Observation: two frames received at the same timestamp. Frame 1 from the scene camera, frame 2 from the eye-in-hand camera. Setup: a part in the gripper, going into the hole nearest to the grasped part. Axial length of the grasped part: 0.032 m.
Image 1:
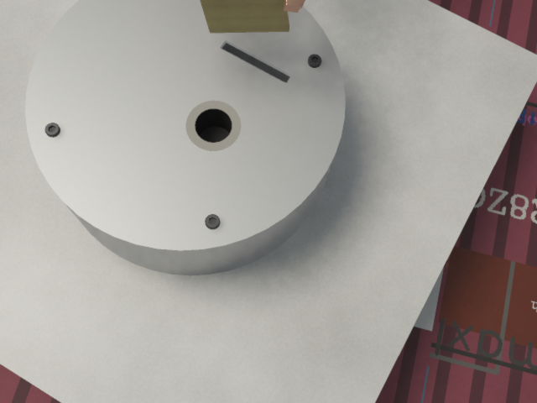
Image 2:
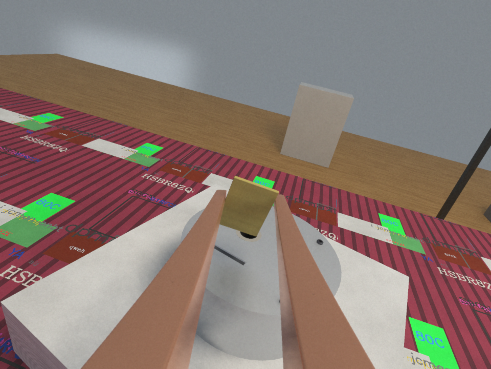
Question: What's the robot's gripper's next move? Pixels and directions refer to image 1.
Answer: Tilt the part's tail end 8° to the right and 5° nearer to the camera, pivoting on its lower end. Roll it 27° clockwise, as seen from its tail end. Move the part 2.2 mm to the right. Then guide it straight in.
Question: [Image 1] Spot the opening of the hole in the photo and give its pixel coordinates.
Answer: [255, 61]
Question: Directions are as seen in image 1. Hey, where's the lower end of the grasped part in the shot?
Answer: [249, 30]
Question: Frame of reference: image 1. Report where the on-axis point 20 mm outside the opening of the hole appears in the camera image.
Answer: [257, 27]
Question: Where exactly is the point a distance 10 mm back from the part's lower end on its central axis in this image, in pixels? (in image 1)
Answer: [244, 8]
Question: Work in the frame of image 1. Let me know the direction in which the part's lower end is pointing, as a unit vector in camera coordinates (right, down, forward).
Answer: [0.11, 0.39, 0.92]
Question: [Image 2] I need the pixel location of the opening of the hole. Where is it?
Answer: [226, 253]
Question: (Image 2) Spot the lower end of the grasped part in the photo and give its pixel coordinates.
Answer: [236, 228]
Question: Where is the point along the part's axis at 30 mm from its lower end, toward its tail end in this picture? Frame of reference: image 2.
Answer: [255, 187]
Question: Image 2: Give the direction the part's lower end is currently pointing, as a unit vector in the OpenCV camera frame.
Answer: [-0.34, 0.78, 0.52]
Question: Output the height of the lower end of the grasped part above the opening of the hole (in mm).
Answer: 18.7 mm
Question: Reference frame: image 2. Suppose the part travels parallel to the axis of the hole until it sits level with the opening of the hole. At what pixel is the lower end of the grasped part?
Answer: [230, 254]
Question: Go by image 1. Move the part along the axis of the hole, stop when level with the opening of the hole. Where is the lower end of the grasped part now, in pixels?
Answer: [249, 61]
